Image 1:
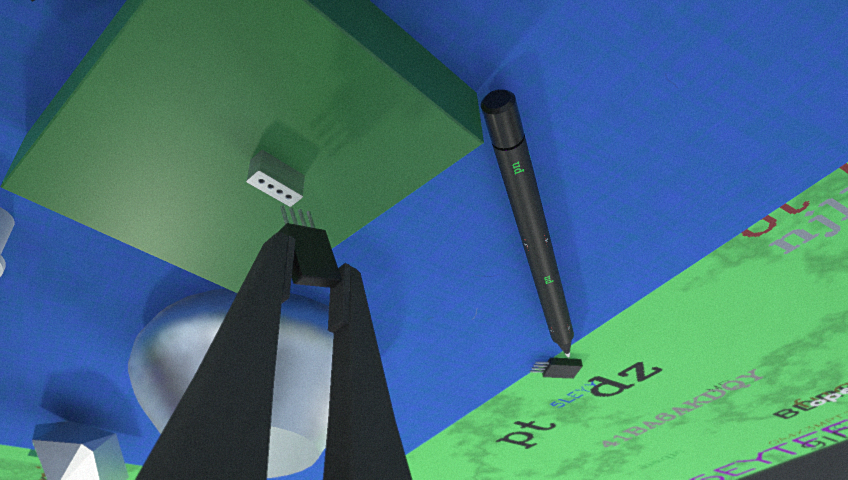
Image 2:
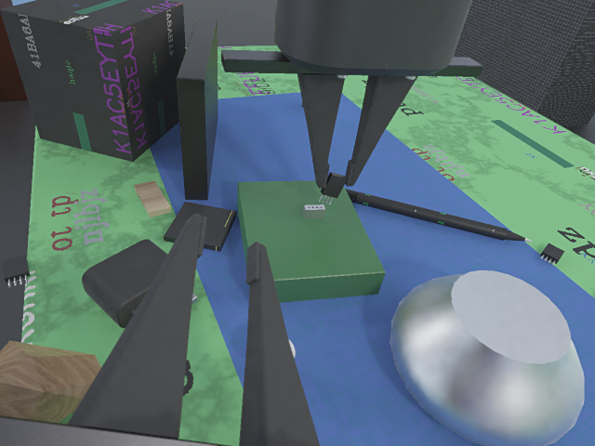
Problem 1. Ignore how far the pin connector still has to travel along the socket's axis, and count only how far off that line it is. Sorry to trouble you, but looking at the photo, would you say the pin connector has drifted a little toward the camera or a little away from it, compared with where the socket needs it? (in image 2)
away
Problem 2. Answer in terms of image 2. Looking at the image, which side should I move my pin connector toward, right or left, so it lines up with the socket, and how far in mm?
Left, 5.5 mm
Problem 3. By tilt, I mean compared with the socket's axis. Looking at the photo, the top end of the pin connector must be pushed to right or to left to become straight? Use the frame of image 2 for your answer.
left
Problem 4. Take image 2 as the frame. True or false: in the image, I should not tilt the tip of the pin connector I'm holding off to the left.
True
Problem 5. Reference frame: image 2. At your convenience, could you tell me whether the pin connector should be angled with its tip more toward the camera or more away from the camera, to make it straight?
Away
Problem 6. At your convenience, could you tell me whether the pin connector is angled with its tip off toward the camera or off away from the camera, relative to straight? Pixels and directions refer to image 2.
Toward
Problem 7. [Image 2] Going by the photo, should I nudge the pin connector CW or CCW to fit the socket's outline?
Nudge it 3° CW.
